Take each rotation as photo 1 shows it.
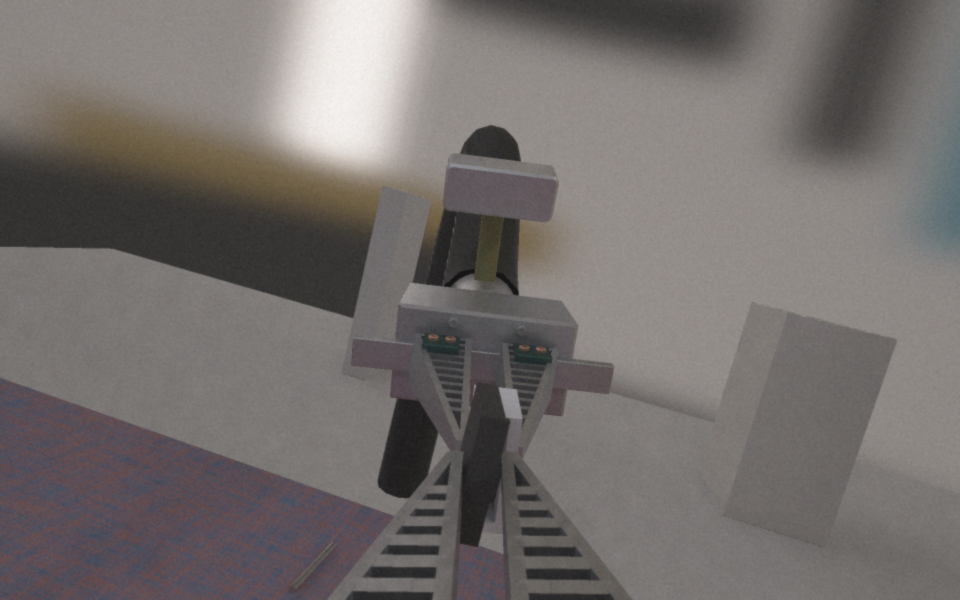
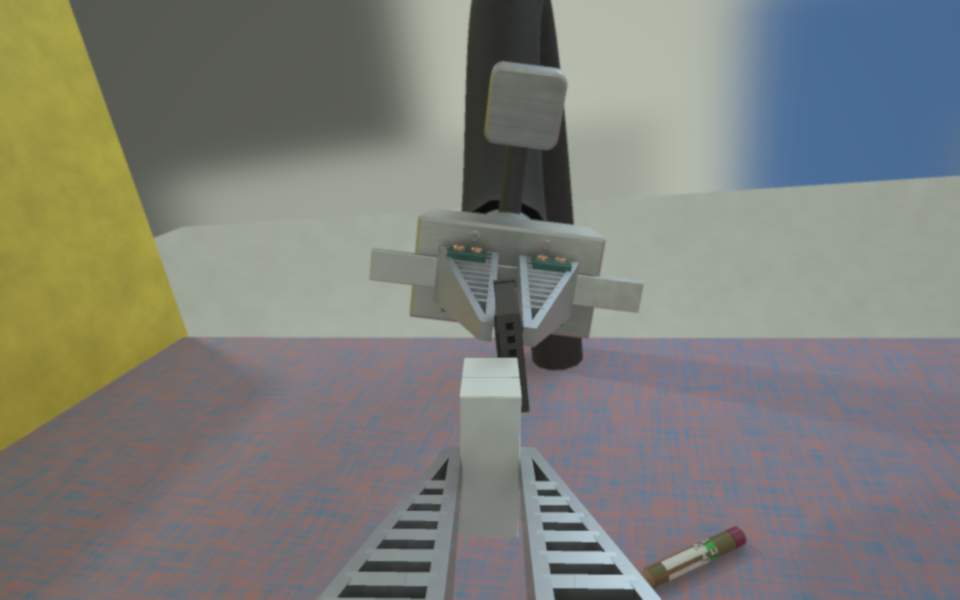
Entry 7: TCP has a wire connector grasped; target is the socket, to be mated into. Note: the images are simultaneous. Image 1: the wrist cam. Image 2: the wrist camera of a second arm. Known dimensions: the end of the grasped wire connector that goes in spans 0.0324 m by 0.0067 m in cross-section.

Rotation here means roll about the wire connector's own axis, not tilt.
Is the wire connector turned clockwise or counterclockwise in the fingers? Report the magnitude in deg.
Clockwise, 13°
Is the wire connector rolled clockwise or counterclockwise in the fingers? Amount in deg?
Clockwise, 13°
